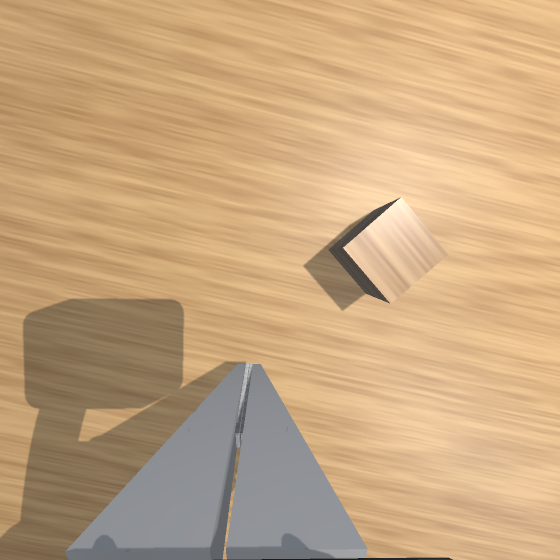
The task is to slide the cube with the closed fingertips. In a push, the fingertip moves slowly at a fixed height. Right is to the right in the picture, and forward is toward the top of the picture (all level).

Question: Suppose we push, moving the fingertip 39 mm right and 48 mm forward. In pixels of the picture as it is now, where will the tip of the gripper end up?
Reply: (348, 249)

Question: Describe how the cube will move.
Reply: It slides, and turns clockwise by about 15° (seen from above).
